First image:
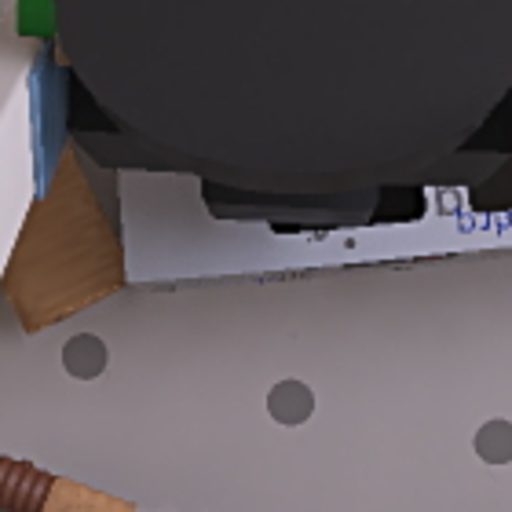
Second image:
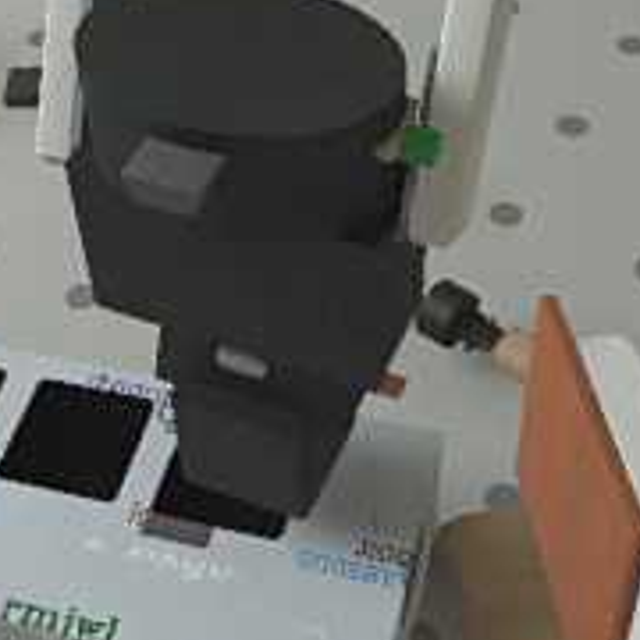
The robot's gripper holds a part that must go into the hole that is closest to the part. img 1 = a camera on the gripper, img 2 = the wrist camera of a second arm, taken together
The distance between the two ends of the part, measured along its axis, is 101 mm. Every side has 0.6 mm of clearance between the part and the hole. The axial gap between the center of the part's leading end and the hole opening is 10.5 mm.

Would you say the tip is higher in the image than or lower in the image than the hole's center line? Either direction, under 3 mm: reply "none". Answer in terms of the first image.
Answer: none
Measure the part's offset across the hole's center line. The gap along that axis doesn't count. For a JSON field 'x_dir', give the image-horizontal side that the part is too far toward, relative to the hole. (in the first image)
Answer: left
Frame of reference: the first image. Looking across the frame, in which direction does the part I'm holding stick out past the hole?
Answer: To the left.
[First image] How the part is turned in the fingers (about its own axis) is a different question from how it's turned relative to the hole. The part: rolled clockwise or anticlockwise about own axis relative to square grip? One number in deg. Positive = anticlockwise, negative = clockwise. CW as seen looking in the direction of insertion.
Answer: -3.0
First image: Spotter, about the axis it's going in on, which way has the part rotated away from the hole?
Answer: Clockwise
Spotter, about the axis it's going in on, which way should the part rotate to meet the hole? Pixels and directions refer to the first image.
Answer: Counterclockwise
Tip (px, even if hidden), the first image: (293, 146)
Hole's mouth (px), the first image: (340, 150)
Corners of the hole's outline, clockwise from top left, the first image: (254, 80), (410, 66), (427, 220), (269, 235)
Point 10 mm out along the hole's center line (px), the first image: (342, 142)
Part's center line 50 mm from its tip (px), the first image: (293, 94)
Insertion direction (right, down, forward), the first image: [0.00, 0.31, 0.95]
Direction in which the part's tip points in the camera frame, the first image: [0.00, 0.31, 0.95]
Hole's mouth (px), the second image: (234, 471)
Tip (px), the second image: (270, 451)
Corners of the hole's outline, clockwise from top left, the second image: (190, 406), (316, 431), (281, 542), (148, 512)
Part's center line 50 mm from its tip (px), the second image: (255, 285)
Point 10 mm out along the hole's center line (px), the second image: (230, 443)
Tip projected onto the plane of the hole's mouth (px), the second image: (273, 480)
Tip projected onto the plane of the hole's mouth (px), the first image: (293, 154)
